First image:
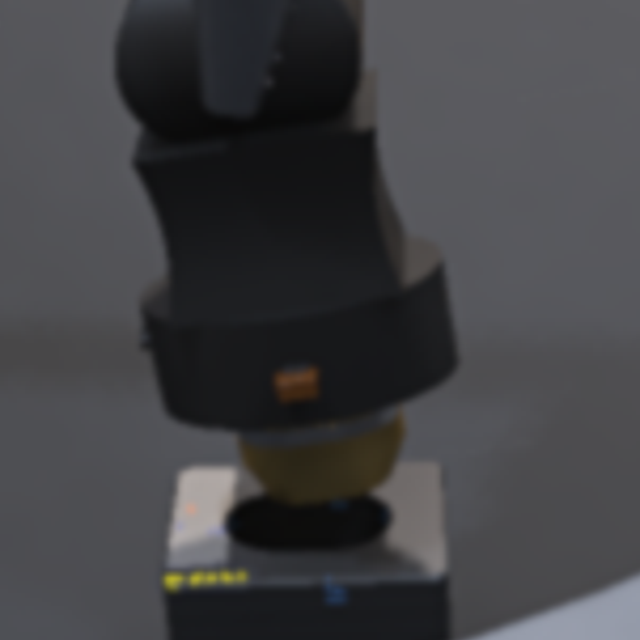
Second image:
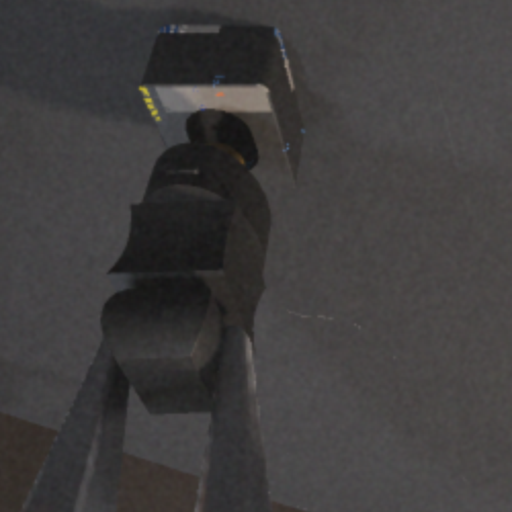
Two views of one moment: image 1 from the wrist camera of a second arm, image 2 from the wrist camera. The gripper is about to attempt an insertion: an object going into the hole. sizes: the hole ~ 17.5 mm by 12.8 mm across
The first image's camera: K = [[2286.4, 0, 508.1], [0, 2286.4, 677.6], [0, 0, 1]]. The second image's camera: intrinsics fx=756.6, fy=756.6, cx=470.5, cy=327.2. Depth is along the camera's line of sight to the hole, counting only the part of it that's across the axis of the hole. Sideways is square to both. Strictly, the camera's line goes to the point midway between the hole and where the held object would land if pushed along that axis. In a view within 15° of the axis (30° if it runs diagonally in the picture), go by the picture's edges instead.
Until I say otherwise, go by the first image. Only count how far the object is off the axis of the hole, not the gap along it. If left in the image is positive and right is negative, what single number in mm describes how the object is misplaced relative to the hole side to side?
-3 mm

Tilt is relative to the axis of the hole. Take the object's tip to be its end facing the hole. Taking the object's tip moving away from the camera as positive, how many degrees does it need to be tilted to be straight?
3.2°

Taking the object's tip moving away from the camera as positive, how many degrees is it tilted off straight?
-3.2°

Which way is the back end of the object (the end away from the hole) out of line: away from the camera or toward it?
Away from the camera

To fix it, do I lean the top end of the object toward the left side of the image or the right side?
Right side
